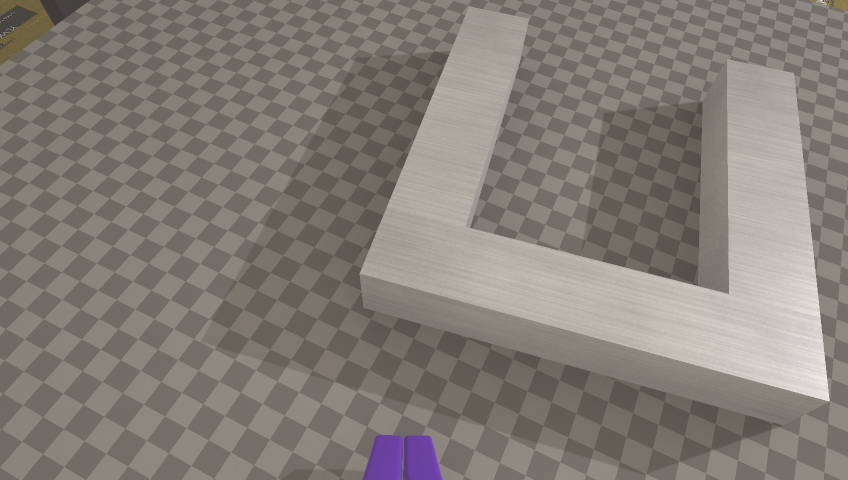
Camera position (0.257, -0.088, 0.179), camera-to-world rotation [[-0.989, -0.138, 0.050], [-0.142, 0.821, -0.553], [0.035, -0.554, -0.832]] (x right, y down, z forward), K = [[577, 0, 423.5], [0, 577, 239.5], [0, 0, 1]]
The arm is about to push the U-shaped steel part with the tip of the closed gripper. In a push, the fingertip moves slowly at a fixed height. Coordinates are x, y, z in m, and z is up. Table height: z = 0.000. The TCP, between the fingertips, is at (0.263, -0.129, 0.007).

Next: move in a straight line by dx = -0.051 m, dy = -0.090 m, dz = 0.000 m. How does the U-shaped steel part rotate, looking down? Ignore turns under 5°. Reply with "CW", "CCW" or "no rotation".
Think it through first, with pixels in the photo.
The push goes from (403, 450) to (579, 221).
In the photo, it goes mostly up.
The center of mass is at (594, 206). Projected to the push's height, it's at (591, 213).
The push's line passes through the center of mass.
Pushing up, through the center of mass, slides it with almost no turn.
Answer: no rotation
